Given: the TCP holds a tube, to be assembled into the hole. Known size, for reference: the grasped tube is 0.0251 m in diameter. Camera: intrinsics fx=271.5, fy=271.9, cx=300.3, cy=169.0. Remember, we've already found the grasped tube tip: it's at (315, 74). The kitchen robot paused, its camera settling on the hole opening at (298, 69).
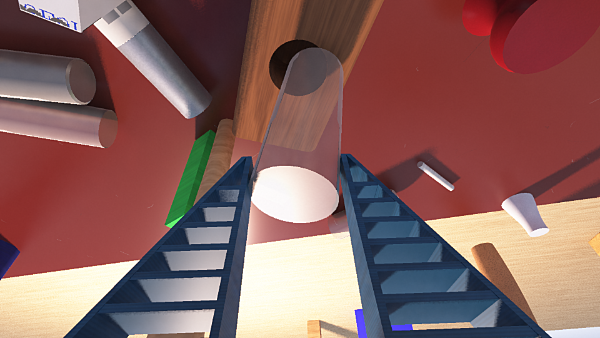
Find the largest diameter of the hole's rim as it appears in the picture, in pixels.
59 px

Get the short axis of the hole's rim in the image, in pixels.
56 px

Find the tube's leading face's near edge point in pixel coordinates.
(313, 49)

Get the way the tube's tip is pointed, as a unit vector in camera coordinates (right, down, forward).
[0.13, -0.72, 0.68]

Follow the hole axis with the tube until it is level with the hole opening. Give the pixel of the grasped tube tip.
(314, 71)

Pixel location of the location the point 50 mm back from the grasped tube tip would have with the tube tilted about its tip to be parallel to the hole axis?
(325, 151)

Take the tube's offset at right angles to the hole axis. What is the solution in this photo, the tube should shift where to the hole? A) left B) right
A

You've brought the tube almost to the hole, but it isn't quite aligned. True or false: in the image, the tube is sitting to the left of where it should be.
False

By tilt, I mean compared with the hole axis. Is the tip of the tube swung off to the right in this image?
Yes.

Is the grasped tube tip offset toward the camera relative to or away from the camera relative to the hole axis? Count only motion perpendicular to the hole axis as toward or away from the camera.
Away

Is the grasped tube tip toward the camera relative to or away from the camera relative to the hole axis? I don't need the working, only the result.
Away
